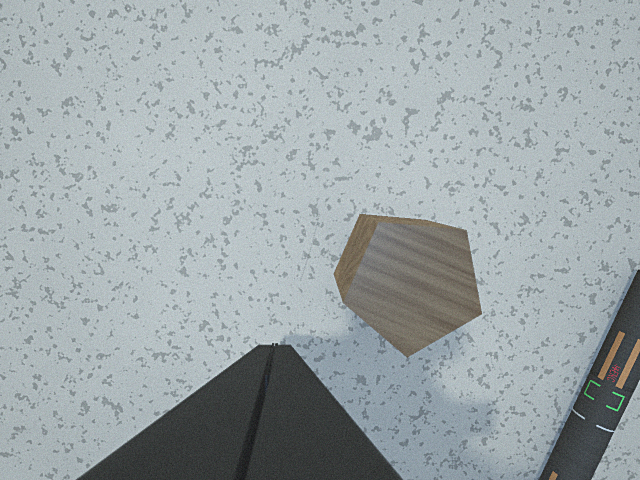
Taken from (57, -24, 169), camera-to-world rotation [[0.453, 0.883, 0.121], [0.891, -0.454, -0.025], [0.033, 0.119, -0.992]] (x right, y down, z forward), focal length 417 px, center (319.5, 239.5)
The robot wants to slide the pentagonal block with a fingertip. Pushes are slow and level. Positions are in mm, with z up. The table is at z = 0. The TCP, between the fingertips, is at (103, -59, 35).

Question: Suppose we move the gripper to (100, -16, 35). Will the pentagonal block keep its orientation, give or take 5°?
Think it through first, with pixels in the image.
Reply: The push goes from (275, 360) to (387, 296).
In the image, it goes mostly right.
The center of mass is at (399, 271). Projected to the push's height, it's at (407, 279).
The push's line passes through the center of mass.
Pushing right, through the center of mass, slides it with almost no turn.
Answer: Yes.
